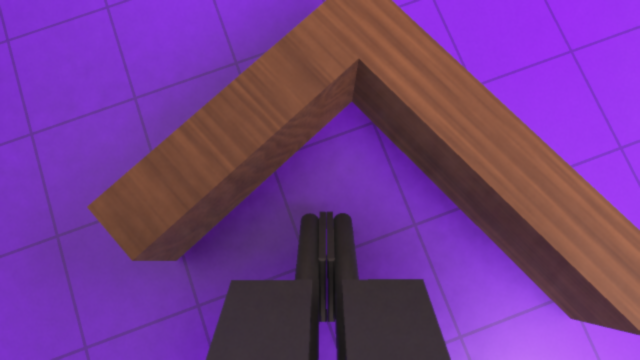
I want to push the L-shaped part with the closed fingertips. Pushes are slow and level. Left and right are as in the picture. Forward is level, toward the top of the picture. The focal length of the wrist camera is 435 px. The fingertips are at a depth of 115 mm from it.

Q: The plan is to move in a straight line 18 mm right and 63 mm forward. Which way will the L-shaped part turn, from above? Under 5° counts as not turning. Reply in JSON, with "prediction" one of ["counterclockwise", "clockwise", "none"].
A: {"prediction": "clockwise"}

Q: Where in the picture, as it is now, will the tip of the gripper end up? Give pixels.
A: [389, 21]
